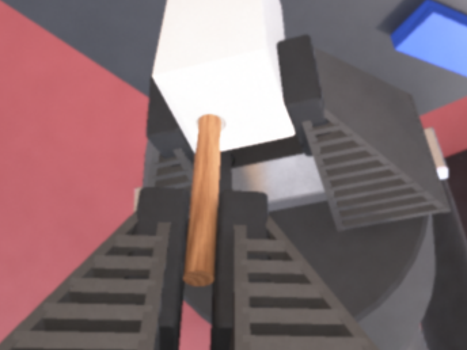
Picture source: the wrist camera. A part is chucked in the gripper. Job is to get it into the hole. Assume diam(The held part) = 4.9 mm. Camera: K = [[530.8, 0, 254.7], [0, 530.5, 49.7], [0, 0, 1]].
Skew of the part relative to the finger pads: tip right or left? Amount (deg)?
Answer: Right, 1°
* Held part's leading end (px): (210, 122)
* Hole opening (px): (210, 124)
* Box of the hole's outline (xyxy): [195, 112, 226, 134]
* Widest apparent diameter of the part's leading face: 23 px
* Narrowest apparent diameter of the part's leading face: 16 px
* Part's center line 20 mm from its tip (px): (204, 203)
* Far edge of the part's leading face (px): (209, 130)
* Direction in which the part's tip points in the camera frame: [-0.01, -0.62, 0.78]
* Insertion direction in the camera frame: [-0.02, -0.62, 0.78]
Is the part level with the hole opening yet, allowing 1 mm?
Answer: Yes
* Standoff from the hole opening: 0.2 mm
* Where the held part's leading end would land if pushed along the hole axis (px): (210, 121)
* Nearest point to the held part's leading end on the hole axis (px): (210, 124)
